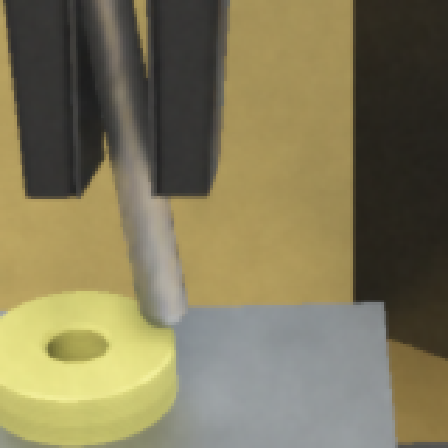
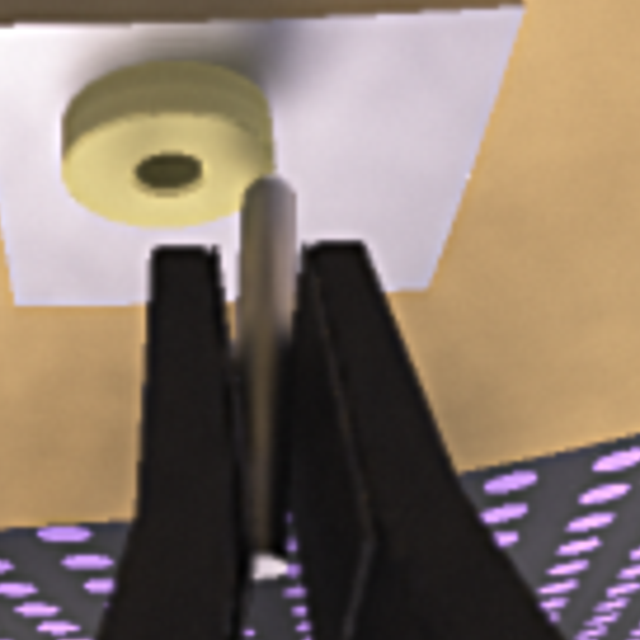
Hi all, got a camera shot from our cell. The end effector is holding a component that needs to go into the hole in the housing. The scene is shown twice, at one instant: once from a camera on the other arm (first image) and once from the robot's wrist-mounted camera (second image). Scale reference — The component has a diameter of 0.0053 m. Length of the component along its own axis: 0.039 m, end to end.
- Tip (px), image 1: [166, 324]
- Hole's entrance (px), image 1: [77, 342]
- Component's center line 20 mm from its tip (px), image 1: [135, 154]
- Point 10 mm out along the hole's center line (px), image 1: [70, 262]
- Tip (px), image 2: [269, 181]
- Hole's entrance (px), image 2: [169, 175]
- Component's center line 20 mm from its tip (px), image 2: [263, 360]
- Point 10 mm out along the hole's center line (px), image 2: [173, 264]
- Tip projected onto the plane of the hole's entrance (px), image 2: [268, 167]
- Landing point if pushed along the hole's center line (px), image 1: [167, 336]

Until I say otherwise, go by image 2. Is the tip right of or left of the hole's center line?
Right

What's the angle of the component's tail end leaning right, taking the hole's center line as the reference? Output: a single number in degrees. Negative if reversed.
-6.3

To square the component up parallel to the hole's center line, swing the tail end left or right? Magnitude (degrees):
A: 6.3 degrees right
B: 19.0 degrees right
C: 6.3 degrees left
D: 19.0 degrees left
A

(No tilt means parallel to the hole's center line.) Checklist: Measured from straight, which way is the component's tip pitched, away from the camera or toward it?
The tip is pitched 4.8° away from the camera.

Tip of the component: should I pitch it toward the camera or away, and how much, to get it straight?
Toward, 4.8°
